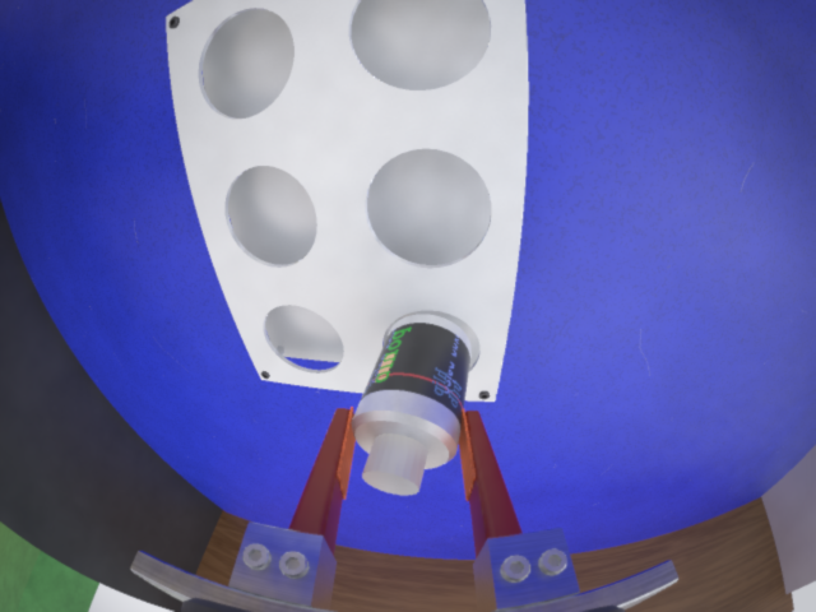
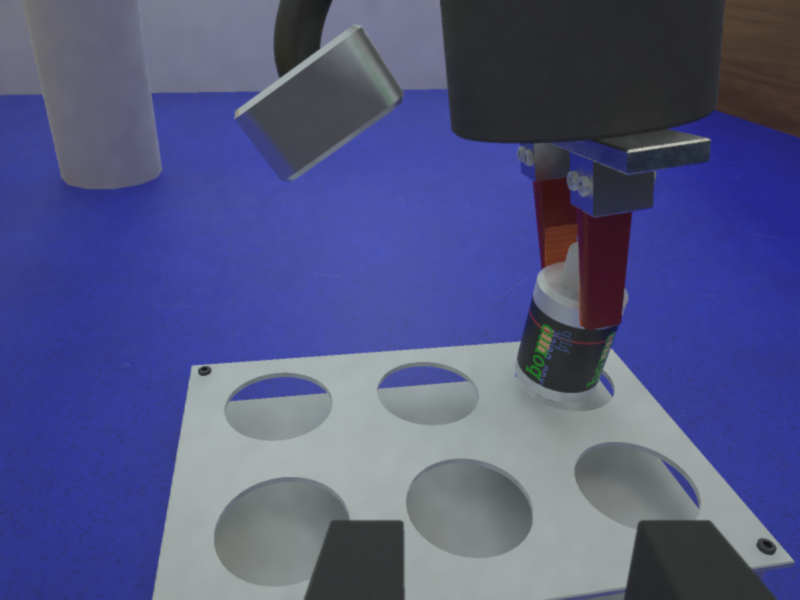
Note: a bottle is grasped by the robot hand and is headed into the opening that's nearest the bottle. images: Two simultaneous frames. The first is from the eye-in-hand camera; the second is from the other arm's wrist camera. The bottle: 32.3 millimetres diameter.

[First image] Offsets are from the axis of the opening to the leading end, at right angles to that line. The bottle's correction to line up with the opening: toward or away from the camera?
Away
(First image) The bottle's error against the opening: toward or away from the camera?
Toward
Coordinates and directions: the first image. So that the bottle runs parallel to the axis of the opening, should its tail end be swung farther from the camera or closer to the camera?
closer
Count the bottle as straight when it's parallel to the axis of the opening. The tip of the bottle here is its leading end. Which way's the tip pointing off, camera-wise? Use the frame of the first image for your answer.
Toward the camera.
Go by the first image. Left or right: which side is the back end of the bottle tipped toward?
Left
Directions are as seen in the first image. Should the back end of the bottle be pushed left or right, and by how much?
Right, 5°
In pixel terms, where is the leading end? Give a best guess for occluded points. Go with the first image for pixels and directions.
(429, 344)
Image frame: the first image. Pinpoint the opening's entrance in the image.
(430, 350)
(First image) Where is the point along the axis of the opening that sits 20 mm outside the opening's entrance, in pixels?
(425, 388)
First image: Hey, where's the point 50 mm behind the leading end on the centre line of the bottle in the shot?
(396, 461)
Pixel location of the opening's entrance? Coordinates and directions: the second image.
(564, 379)
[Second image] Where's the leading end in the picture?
(554, 377)
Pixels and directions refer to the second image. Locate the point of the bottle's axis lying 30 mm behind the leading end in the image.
(573, 316)
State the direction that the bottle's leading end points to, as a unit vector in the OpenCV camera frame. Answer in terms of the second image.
[-0.09, 0.82, 0.56]
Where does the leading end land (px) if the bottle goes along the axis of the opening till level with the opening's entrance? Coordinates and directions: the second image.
(553, 380)
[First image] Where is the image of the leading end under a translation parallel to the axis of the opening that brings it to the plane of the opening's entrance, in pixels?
(430, 341)
